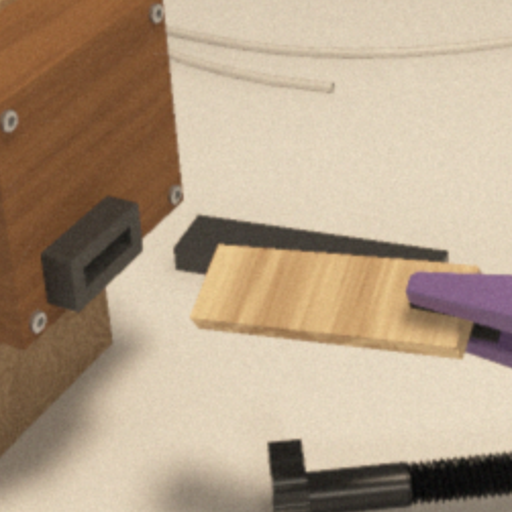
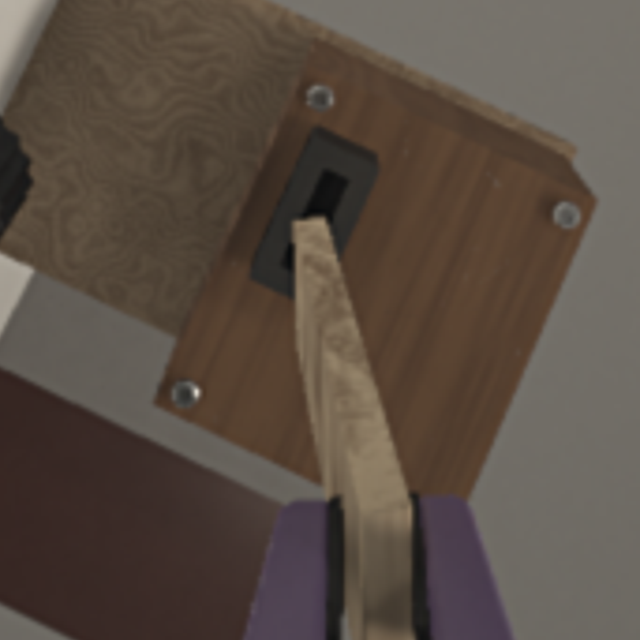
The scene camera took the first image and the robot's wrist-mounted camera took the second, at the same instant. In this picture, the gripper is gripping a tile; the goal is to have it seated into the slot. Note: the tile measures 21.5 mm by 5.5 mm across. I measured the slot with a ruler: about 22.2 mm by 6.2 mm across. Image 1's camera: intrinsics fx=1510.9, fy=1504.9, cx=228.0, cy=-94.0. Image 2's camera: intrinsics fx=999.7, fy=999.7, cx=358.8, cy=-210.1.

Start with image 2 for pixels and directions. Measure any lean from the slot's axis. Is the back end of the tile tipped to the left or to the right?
right
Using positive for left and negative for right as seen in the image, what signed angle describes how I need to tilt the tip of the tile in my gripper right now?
-9°
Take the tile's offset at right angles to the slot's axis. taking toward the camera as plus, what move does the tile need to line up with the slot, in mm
-1.2 mm
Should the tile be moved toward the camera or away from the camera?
away from the camera
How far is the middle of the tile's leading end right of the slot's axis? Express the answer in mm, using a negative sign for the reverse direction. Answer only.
0.4
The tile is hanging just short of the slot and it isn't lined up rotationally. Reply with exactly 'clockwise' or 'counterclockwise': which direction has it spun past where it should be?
counterclockwise
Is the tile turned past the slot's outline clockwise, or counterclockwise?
counterclockwise
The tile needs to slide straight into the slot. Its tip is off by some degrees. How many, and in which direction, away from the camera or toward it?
3 degrees, toward the camera.
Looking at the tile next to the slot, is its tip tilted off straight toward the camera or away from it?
Its tip is tilted off toward the camera.
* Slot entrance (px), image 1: x=108, y=256
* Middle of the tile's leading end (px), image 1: x=208, y=286
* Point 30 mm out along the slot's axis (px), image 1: x=204, y=281
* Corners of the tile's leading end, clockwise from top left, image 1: x=218, y=244, x=227, y=256, x=198, y=328, x=188, y=317
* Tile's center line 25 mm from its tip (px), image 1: x=291, y=294
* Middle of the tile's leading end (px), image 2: x=310, y=279
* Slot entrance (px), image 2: x=314, y=222
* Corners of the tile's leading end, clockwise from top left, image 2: x=294, y=220, x=324, y=218, x=327, y=338, x=296, y=341
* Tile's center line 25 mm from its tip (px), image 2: x=329, y=357
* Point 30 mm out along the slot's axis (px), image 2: x=308, y=281
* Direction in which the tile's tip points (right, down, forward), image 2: [-0.16, 0.00, 0.99]
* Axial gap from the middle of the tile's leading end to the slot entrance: 32.0 mm
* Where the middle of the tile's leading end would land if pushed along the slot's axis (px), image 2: x=317, y=217
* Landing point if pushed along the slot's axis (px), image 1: x=105, y=258
